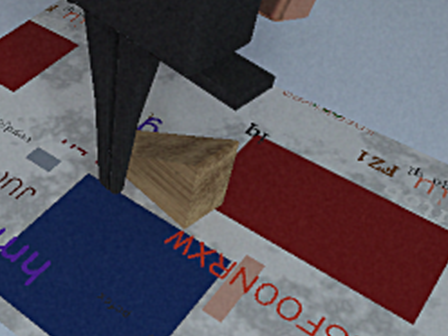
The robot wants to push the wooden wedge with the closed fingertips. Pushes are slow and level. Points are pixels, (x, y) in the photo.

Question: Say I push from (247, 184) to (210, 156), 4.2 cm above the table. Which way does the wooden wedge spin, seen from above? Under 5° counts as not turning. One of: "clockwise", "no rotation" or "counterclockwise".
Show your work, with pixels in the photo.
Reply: In the photo, it goes mostly left.
The center of mass is at (174, 169). Projected to the push's height, it's at (181, 133).
The push's line passes through the center of mass.
Pushing left, through the center of mass, slides it with almost no turn.
Answer: no rotation
